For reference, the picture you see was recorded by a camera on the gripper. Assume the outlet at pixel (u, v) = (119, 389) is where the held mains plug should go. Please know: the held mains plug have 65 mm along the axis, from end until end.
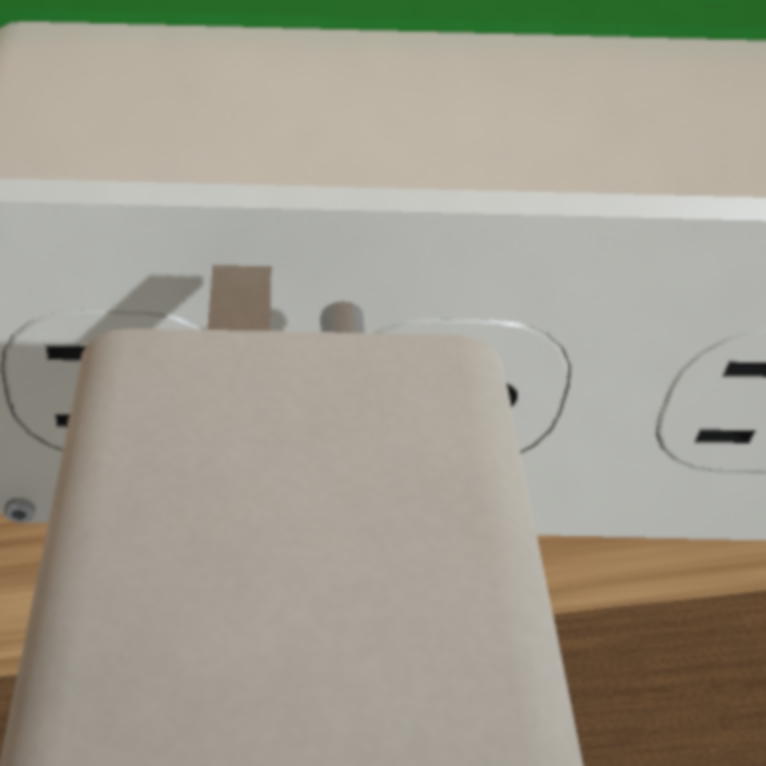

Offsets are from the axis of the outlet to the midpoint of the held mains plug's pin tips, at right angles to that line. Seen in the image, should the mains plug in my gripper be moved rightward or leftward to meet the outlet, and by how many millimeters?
Leftward, 19.5 mm
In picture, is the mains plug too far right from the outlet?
Yes
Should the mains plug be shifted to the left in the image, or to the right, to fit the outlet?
It should be shifted to the left.
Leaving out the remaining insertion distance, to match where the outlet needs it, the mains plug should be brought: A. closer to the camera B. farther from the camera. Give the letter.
B
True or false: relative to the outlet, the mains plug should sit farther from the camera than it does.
True
